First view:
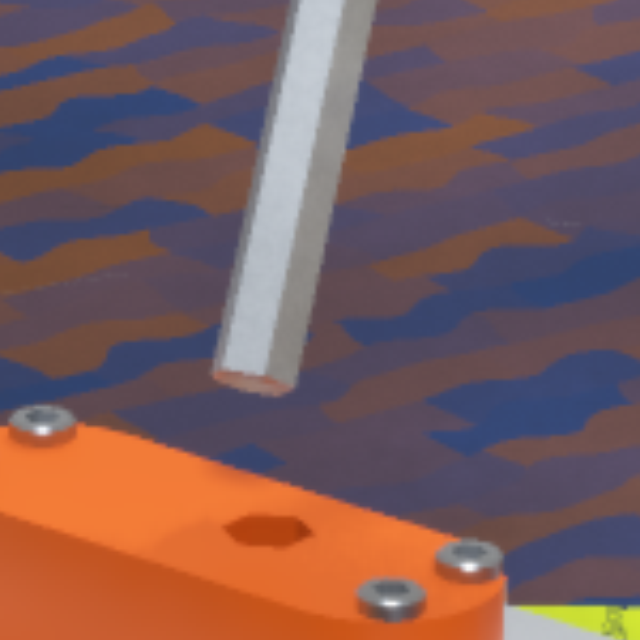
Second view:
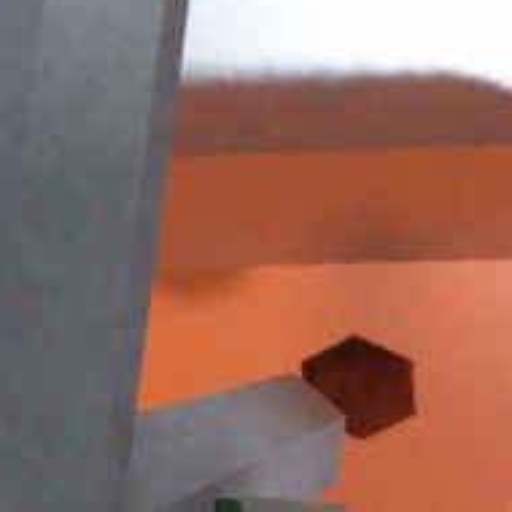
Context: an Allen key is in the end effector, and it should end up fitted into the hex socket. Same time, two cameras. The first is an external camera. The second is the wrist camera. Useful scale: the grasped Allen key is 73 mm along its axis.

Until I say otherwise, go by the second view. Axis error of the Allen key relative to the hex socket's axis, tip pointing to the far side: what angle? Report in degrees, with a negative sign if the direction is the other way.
32
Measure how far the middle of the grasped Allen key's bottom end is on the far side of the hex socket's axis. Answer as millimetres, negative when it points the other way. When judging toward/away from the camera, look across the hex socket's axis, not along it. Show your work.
The second view: tip at (287, 434), hex socket at (358, 388)
The first view: tip at (251, 386), hex socket at (267, 530)
Let g be the gap along the axis, d the offset away from the second view's camera, and s the offset to the right in the second view
s ≈ -5.1 mm
In the second view it looks 2.3 mm out along the axis: 0.56 g + 0.83 d + 0.03 s = 2.3
In the first view it looks 13.1 mm out along the axis: 0.93 g - 0.32 d - 0.21 s = 13.1
Solving: g = 11.3 mm, d = -4.7 mm
=> -4.7
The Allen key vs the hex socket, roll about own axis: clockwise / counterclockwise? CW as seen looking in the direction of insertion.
Clockwise
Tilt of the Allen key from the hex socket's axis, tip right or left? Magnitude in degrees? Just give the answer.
7 degrees right
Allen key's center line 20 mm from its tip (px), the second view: (237, 457)
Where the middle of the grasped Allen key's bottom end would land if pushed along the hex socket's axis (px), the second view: (272, 336)
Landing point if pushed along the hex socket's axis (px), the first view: (249, 502)
